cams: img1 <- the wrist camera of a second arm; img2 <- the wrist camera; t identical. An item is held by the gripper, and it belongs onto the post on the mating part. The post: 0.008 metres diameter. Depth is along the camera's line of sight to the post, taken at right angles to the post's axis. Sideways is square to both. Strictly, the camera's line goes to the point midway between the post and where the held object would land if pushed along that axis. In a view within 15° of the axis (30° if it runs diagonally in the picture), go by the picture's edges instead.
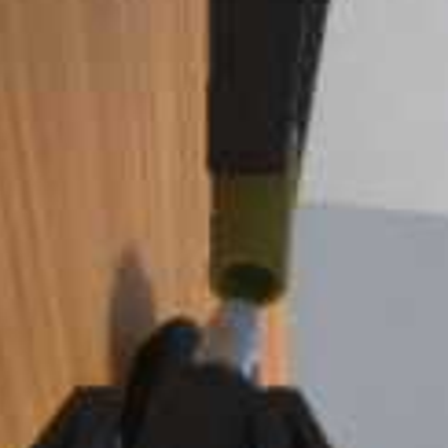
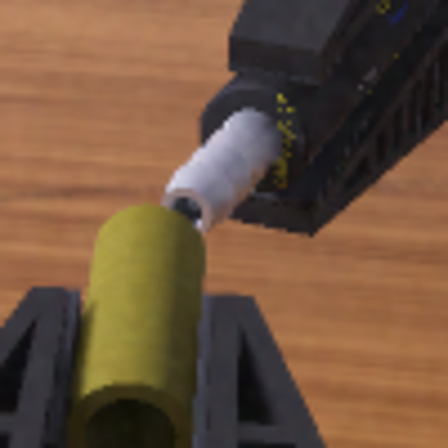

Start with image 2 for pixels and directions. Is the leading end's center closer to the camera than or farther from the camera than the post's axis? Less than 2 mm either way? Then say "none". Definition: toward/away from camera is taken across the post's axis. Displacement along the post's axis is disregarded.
none
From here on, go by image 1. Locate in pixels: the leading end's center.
[247, 282]
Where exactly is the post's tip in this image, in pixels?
[237, 318]
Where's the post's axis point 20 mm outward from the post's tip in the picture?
[257, 253]
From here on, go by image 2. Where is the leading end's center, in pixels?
[150, 251]
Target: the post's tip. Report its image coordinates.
[185, 213]
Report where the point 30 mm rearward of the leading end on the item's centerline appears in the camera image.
[132, 416]
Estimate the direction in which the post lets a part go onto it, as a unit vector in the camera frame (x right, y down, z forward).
[0.36, -0.40, 0.84]
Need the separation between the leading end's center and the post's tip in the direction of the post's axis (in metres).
0.0107 m
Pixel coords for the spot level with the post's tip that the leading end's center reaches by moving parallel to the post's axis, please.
[185, 213]
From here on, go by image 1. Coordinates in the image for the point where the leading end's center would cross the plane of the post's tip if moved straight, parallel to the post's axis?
[236, 318]
